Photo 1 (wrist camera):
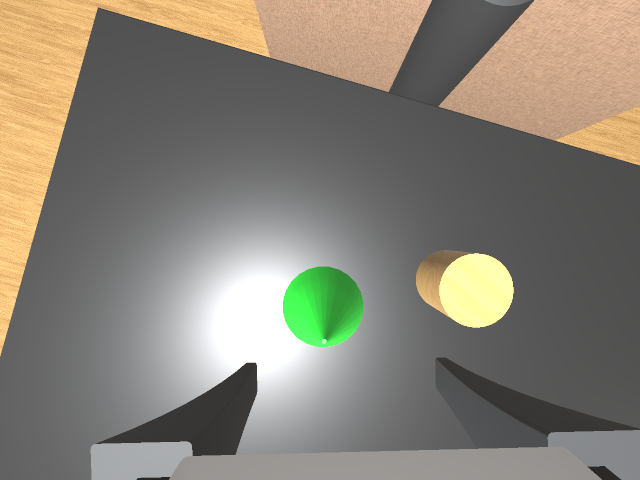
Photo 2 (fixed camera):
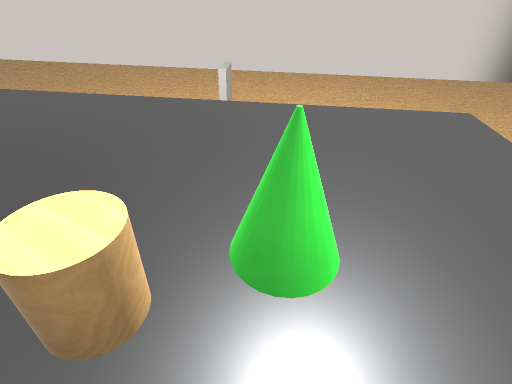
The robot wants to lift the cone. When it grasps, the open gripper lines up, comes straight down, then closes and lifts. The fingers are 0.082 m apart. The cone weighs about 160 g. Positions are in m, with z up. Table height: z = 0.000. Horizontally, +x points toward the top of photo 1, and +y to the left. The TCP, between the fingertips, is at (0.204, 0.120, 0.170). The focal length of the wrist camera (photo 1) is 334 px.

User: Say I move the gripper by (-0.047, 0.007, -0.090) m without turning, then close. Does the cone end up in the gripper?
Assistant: No.

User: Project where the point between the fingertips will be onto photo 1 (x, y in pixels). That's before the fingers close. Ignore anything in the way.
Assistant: (327, 388)

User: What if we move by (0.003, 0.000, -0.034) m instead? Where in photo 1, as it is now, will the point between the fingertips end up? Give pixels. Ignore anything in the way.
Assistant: (341, 343)

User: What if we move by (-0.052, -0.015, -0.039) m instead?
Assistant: (367, 437)

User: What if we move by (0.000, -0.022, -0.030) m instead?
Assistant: (382, 351)

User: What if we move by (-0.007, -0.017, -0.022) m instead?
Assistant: (376, 370)

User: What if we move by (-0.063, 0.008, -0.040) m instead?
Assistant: (327, 453)

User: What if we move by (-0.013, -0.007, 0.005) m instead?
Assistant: (362, 408)

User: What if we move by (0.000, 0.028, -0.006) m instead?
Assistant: (287, 369)
